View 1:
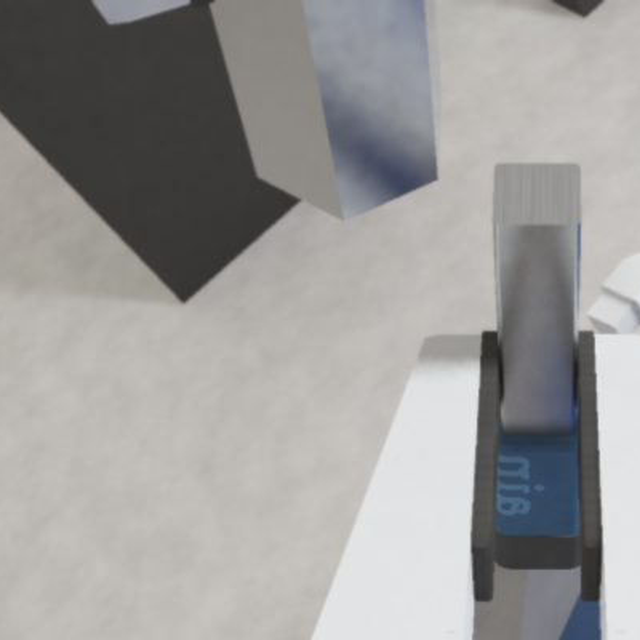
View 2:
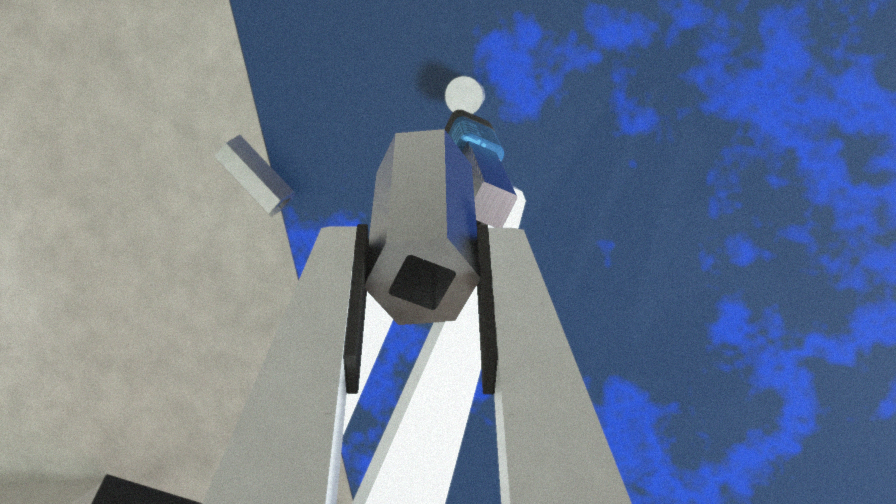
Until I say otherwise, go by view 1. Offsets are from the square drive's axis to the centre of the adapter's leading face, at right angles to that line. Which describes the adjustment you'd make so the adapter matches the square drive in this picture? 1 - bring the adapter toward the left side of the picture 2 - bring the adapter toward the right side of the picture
2

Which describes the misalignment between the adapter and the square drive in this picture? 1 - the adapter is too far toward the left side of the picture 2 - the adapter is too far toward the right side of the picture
1

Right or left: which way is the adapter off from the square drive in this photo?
It's off to the left.

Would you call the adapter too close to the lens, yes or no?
No

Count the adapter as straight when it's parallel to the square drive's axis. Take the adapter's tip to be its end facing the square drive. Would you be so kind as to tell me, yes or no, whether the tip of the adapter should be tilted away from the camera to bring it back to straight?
No

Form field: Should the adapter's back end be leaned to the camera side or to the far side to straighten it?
The back end should be leaned 12° to the far side.
